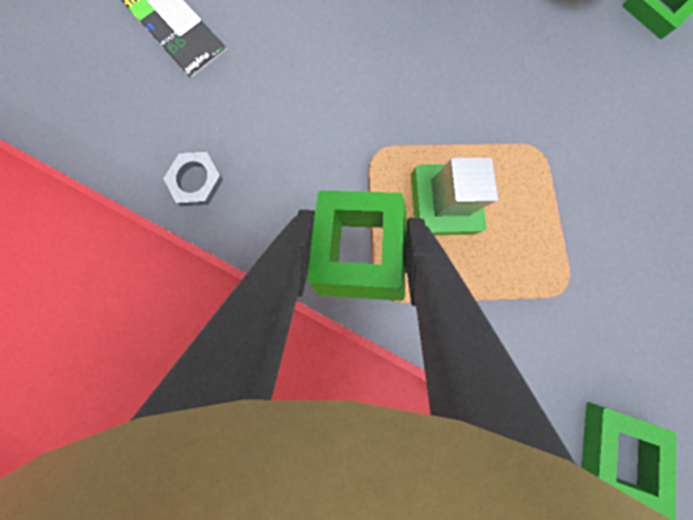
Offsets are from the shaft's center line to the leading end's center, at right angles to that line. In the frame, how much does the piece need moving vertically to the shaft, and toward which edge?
23 mm, toward the top edge
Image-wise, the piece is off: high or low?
Low
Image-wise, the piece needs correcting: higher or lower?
Higher
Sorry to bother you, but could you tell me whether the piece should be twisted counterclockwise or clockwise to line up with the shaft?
Counterclockwise
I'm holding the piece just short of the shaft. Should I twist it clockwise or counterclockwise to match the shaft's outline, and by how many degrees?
Counterclockwise, 6.4 degrees.
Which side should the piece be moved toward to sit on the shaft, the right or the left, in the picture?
right
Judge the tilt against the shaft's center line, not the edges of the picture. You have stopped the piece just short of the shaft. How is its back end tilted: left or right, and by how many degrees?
Left, 11.9°
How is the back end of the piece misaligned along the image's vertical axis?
Tilted up
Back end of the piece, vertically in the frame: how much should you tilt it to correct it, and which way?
12.6°, down
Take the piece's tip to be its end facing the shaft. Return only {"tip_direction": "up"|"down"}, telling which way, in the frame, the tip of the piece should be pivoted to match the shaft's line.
{"tip_direction": "up"}
